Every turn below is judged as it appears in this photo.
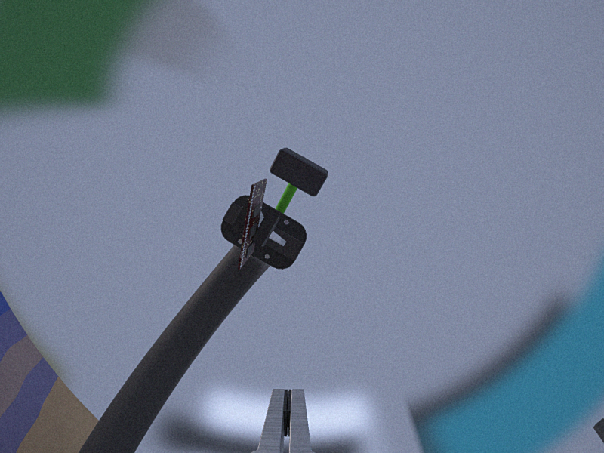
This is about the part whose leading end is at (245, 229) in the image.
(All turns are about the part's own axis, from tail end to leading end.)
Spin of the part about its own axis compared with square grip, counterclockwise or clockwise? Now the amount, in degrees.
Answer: Counterclockwise, 17 deg
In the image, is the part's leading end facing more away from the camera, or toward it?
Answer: Toward
